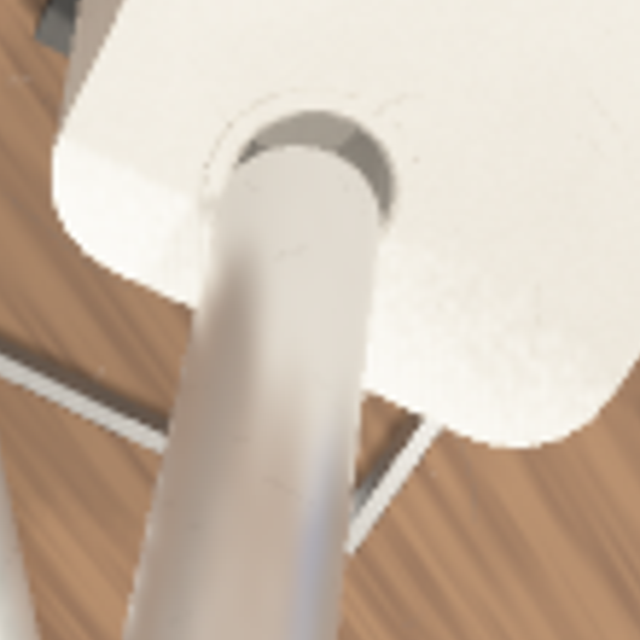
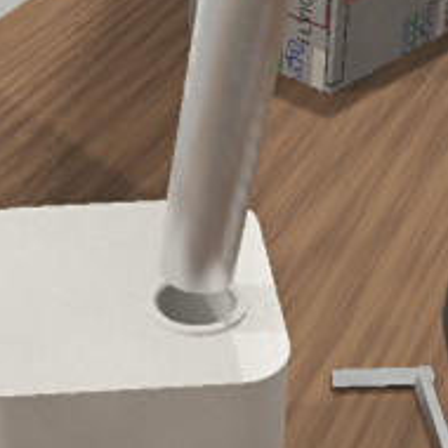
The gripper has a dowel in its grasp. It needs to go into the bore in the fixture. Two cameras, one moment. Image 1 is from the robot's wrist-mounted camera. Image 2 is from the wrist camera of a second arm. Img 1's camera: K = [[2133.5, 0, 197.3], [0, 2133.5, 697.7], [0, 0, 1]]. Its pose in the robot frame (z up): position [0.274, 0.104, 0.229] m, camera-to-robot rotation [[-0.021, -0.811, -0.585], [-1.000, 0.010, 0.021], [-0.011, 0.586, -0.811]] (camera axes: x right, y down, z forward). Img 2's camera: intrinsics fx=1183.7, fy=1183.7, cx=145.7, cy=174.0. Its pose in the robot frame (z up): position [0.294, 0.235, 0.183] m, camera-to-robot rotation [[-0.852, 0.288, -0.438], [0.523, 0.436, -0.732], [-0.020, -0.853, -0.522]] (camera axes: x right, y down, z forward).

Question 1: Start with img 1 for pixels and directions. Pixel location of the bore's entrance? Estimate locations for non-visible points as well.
(311, 195)

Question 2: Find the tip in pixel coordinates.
(298, 221)

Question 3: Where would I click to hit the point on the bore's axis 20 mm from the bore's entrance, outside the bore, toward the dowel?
(319, 298)

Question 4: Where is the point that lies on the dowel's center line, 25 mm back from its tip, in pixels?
(270, 391)

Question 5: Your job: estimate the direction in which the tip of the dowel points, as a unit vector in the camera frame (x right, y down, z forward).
[0.11, -0.66, 0.74]

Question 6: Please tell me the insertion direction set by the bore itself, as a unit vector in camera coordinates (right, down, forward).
[0.01, -0.59, 0.81]

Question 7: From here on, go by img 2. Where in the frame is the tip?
(196, 268)

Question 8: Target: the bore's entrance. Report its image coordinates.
(196, 298)

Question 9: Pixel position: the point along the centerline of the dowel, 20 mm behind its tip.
(213, 170)

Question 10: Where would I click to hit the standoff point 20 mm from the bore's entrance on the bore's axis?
(196, 202)

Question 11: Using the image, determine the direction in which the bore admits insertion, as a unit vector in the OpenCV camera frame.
[0.02, 0.85, 0.52]

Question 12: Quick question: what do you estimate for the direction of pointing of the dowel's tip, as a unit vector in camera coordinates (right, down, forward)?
[-0.12, 0.83, 0.55]

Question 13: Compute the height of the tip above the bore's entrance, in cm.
0.78

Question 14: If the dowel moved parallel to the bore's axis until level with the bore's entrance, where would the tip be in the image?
(195, 304)

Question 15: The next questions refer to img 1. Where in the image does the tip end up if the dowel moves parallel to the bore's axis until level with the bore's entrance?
(295, 184)

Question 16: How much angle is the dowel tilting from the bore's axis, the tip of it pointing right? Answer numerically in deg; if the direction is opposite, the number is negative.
+6.5

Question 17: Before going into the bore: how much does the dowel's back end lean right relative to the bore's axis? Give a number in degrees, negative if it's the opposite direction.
-6.5

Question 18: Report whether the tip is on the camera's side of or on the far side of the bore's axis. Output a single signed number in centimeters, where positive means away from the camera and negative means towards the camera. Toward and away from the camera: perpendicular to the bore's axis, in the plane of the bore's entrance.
-0.11

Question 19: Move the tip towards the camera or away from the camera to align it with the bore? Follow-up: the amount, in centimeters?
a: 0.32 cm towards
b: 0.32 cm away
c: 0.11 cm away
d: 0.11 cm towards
c

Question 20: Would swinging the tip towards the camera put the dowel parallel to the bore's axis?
no

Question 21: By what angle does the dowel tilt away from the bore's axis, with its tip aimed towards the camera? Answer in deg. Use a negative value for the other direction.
+5.2

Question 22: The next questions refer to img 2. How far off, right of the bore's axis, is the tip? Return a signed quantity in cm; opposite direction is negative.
-0.01
